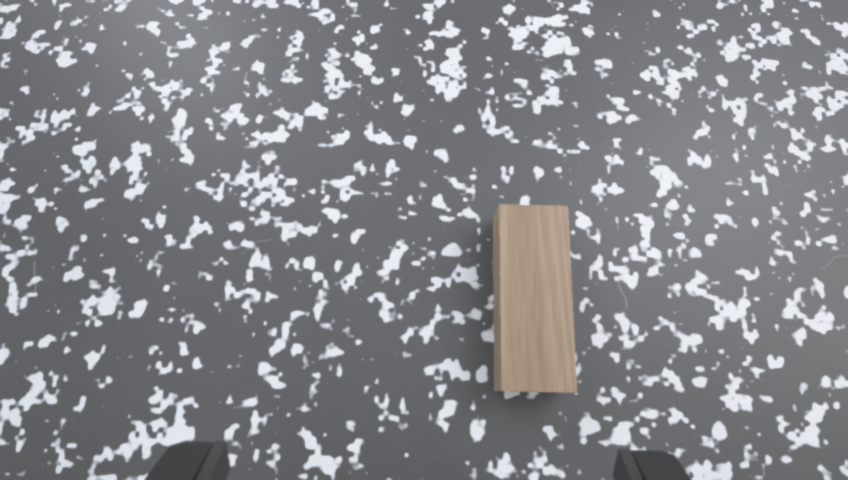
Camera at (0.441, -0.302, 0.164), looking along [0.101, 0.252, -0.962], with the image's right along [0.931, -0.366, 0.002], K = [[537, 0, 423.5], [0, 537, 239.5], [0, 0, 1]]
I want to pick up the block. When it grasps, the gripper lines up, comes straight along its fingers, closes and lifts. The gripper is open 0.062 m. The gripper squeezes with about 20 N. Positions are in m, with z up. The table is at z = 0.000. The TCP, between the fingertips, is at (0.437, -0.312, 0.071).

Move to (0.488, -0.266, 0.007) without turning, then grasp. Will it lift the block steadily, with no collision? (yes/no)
yes

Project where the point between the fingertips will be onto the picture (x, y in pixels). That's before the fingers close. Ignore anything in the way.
(523, 217)

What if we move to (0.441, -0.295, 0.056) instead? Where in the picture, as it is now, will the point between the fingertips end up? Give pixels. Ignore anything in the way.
(408, 356)

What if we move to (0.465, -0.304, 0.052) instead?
(533, 354)

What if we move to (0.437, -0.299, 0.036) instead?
(402, 384)

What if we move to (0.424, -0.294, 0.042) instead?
(334, 387)

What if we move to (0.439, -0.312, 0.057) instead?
(431, 444)
